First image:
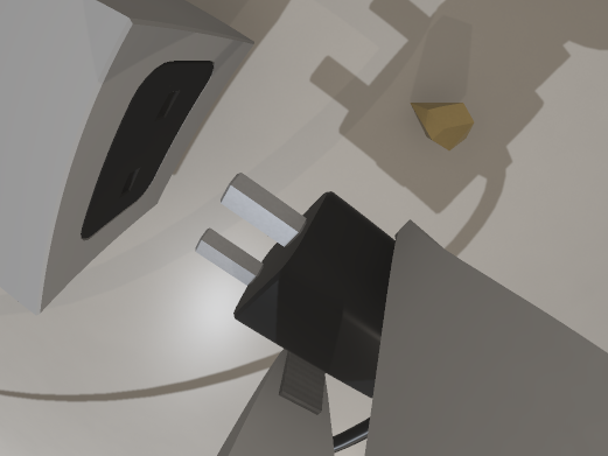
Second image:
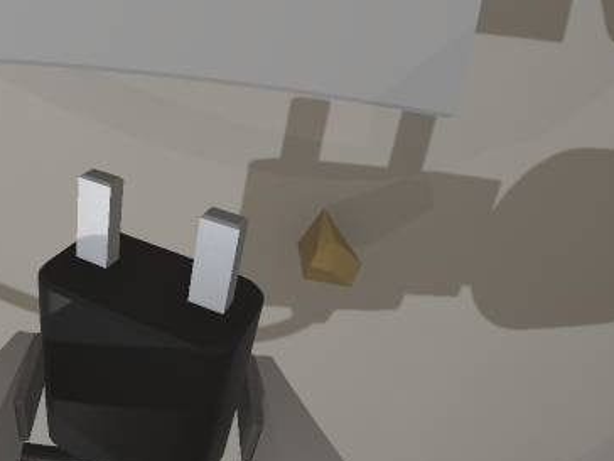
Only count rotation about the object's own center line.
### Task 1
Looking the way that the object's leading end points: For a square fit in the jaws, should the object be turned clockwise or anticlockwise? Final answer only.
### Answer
Clockwise

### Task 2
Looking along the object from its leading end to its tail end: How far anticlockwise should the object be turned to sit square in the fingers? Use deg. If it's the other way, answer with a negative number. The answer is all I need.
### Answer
26
